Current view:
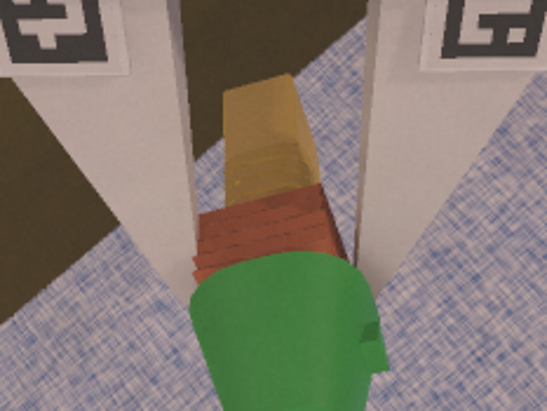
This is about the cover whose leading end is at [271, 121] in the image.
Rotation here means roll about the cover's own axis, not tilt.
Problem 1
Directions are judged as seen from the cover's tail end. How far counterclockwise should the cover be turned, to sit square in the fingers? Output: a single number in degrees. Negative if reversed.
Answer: -16
